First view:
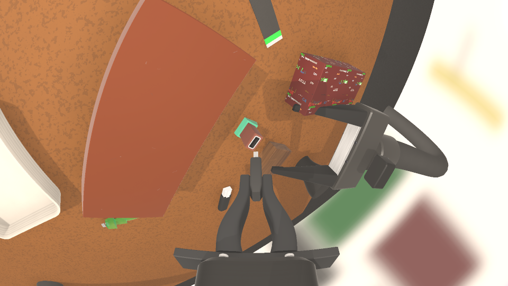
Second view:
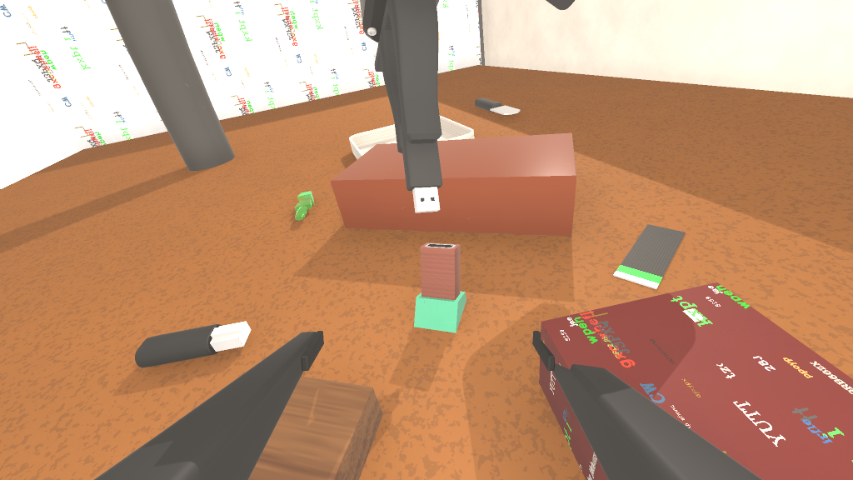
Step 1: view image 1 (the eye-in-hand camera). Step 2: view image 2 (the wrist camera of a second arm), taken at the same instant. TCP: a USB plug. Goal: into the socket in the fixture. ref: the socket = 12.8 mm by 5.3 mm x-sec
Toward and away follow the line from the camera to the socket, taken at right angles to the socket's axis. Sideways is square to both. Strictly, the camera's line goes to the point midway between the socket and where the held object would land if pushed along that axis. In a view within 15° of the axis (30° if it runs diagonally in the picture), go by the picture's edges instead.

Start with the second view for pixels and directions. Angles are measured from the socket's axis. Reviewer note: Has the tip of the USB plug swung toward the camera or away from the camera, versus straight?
The tip has swung 17° toward the camera.

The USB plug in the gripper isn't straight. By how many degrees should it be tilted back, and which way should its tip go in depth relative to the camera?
17°, tip away from the camera

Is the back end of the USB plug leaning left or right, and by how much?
Left, 6°

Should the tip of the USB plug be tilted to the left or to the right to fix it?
The tip should be tilted to the left.

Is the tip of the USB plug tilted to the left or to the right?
The tip is tilted to the right.

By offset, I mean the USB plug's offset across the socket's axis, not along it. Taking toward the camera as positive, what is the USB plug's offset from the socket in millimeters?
-2 mm

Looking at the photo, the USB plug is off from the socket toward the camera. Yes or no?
No

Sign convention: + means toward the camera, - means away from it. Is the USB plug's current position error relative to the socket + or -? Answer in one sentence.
The error is -.

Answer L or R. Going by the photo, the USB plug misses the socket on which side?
L

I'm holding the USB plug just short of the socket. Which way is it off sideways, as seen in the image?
Left.
